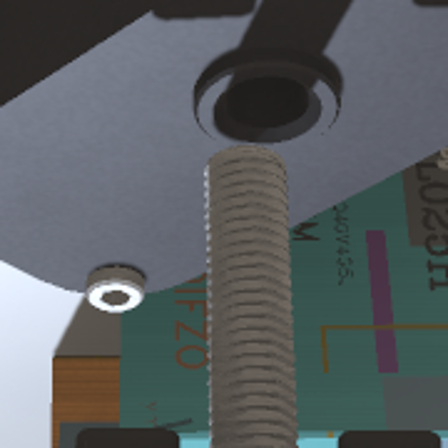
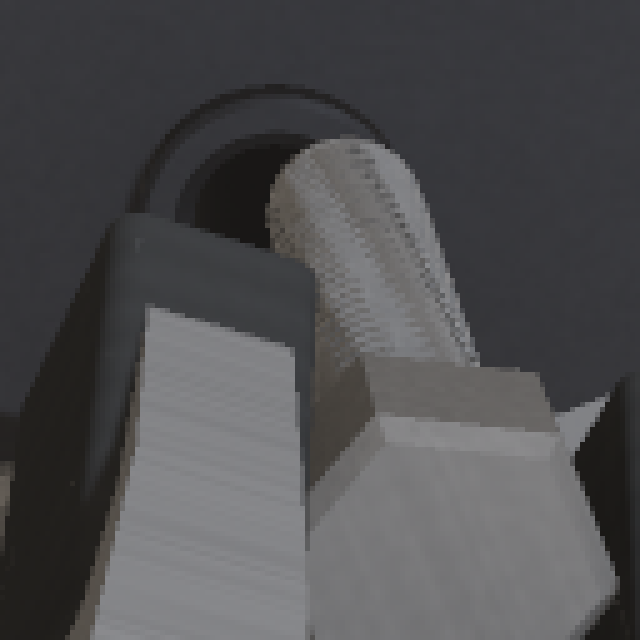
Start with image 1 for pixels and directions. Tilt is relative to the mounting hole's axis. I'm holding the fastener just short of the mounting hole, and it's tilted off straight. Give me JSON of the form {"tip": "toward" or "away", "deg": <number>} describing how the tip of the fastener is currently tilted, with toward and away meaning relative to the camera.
{"tip": "toward", "deg": 2.0}

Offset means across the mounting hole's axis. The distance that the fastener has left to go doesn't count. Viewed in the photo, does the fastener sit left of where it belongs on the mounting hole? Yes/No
Yes

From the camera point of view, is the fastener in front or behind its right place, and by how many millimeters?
Behind, 3 mm
